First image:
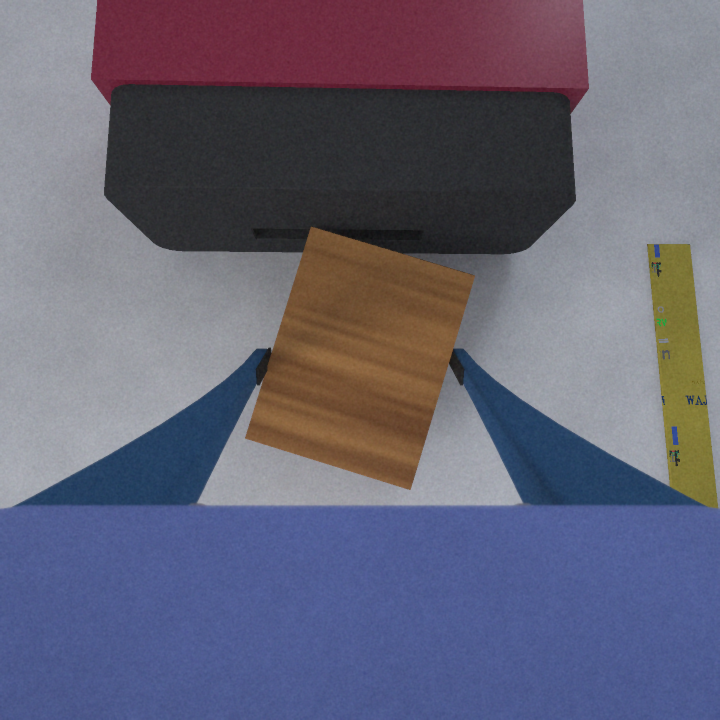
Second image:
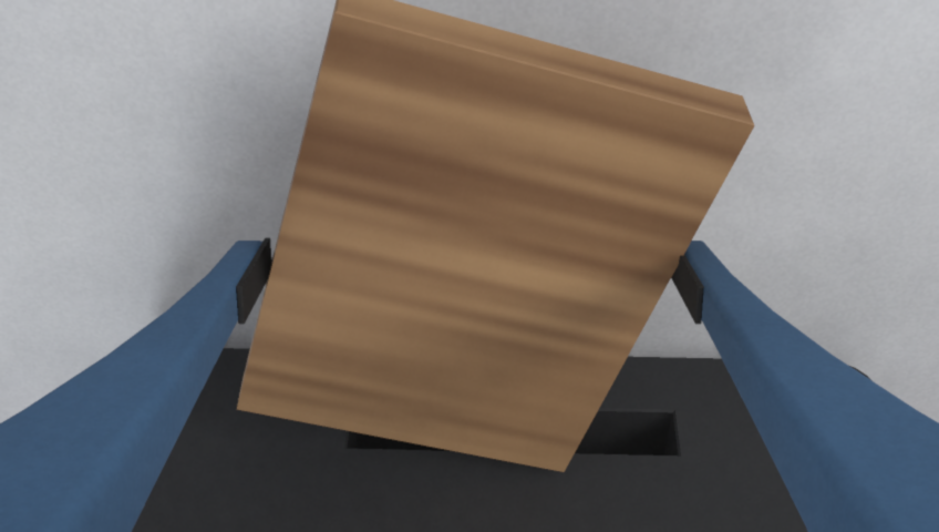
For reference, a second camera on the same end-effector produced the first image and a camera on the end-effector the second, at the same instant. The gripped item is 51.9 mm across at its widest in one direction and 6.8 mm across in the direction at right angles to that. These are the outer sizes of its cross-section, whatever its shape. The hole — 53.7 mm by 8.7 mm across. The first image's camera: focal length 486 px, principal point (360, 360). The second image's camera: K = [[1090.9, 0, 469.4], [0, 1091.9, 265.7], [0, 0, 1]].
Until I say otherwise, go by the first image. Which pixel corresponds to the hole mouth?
(338, 235)
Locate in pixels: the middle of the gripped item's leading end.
(392, 253)
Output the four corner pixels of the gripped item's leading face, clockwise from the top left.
(311, 226), (475, 275), (470, 279), (313, 232)
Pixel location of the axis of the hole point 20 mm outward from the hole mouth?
(338, 295)
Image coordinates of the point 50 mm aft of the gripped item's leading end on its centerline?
(344, 408)
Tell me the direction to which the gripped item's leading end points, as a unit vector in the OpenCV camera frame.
[0.29, -0.96, 0.03]
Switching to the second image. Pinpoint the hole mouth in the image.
(512, 428)
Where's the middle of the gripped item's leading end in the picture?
(405, 425)
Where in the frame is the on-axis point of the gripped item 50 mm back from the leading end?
(506, 171)
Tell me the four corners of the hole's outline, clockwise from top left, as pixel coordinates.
(352, 404), (673, 411), (678, 454), (346, 446)
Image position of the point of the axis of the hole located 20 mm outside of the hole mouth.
(515, 350)
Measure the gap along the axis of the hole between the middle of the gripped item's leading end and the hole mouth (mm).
8.0 mm
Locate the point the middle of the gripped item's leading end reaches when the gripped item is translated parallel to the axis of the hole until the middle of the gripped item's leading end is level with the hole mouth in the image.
(407, 455)
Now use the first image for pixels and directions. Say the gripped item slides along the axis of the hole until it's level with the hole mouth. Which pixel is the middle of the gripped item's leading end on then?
(392, 228)
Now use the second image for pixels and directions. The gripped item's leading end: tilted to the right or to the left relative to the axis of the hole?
Left
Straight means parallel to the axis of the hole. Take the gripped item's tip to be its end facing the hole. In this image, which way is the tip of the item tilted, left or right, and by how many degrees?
Left, 17 degrees
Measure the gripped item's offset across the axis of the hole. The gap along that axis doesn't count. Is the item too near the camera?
Yes
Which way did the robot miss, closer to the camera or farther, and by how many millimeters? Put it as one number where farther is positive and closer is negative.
-5.1 mm
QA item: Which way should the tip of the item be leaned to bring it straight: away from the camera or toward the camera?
The tip should be leaned 6° away from the camera.
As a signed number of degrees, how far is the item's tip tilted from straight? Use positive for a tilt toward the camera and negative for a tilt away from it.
+6°
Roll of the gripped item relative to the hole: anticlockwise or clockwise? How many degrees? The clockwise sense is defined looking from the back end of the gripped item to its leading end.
Anticlockwise, 2 deg
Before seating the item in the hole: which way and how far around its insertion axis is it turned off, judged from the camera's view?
counterclockwise 2°
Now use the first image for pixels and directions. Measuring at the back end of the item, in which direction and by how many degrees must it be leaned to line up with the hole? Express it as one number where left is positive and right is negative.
-17°
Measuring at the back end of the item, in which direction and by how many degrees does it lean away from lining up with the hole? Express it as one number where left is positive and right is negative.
+17°
